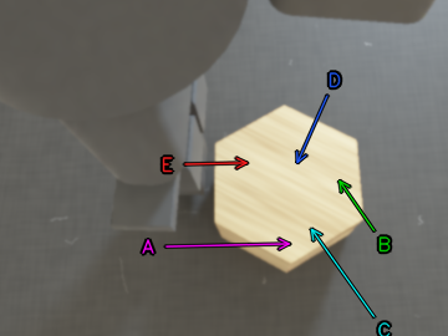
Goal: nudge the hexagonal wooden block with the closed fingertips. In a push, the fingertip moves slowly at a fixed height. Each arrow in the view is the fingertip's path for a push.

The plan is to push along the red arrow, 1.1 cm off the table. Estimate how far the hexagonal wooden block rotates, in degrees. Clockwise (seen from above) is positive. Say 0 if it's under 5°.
6

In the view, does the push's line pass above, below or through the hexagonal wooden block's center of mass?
Above it

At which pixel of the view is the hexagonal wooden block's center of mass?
(285, 191)

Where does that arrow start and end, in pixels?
From (184, 164) to (246, 162)
